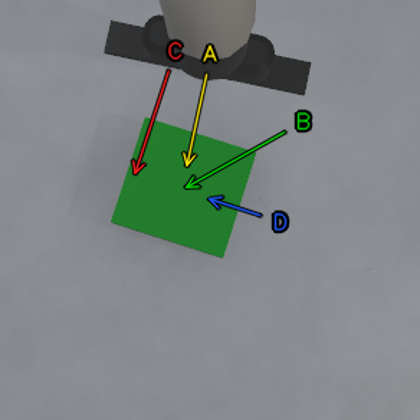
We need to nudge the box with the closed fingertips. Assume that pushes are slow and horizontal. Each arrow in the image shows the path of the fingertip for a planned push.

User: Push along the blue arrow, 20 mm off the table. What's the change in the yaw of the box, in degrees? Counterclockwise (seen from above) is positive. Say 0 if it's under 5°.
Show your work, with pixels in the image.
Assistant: The push goes from [260, 215] to [209, 199].
In the image, it goes mostly left.
The center of mass is at [184, 188].
The push's line passes through the center of mass.
Pushing left, through the center of mass, slides it with almost no turn.
Answer: 0
